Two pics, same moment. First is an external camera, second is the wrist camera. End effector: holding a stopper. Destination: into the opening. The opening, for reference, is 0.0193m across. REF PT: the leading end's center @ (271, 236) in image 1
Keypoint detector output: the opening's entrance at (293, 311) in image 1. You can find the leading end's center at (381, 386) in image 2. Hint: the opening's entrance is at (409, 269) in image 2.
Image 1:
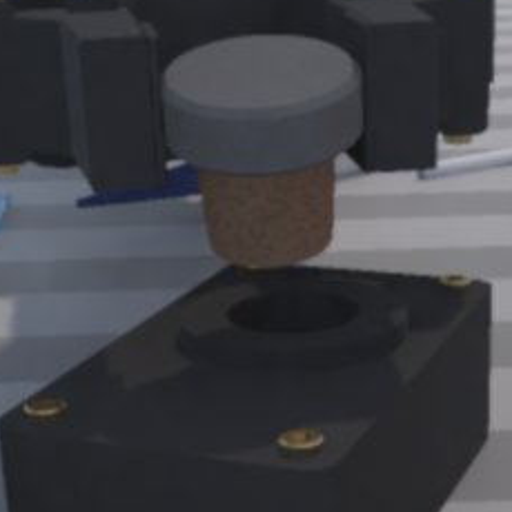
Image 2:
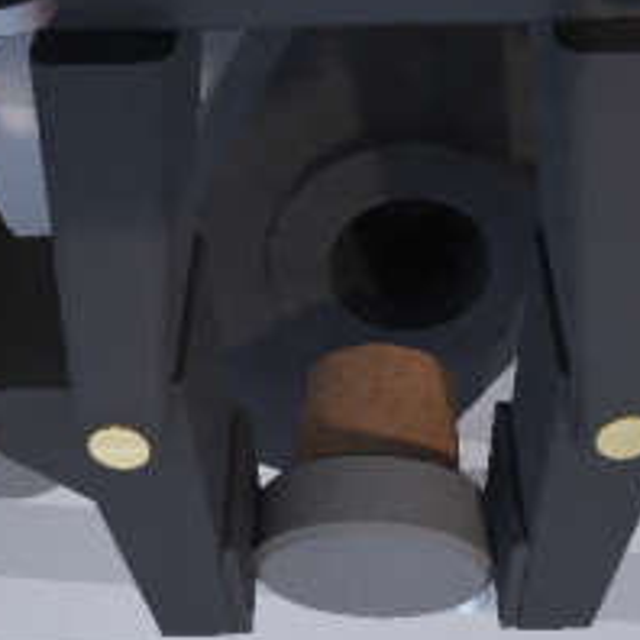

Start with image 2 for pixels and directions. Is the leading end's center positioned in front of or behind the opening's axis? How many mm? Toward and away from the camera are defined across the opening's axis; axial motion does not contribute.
behind, 6.0 mm
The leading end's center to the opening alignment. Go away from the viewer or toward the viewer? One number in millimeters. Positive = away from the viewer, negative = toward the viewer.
-6.0
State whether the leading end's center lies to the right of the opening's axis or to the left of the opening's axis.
left
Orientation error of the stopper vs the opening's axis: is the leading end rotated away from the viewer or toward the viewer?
toward
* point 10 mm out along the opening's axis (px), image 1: (290, 244)
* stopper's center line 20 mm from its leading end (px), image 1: (261, 98)
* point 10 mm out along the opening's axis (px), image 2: (412, 327)
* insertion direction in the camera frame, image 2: [-0.01, -0.80, 0.61]
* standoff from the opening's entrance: 13.0 mm
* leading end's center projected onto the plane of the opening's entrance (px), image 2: (379, 310)
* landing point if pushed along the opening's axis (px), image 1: (274, 326)
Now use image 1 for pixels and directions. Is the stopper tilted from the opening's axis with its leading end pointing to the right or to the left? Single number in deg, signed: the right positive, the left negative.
+1
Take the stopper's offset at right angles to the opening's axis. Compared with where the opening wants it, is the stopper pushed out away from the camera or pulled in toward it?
Pulled in
